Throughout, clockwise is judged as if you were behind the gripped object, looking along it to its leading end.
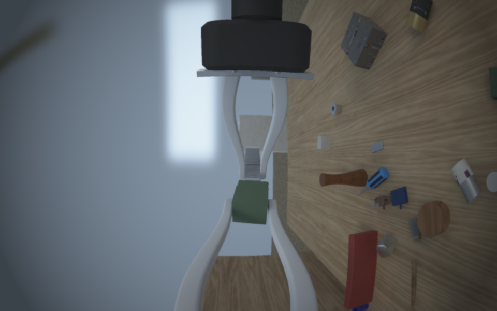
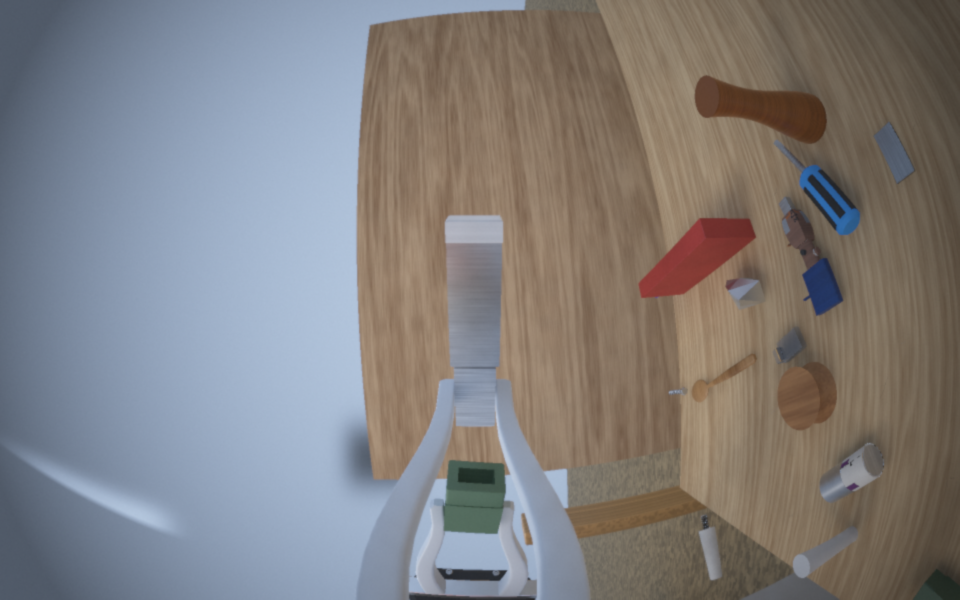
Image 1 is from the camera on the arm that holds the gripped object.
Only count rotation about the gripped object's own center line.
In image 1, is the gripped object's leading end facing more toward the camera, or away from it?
away
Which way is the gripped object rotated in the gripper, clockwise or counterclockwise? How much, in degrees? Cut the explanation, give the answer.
clockwise, 0.7°
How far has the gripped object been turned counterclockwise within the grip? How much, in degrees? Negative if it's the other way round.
-0.7
